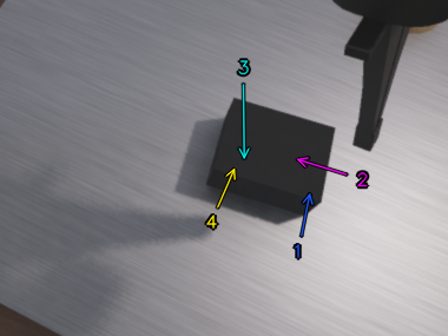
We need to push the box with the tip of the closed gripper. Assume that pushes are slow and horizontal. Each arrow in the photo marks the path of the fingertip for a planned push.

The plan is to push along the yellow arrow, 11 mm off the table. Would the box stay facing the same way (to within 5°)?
No.
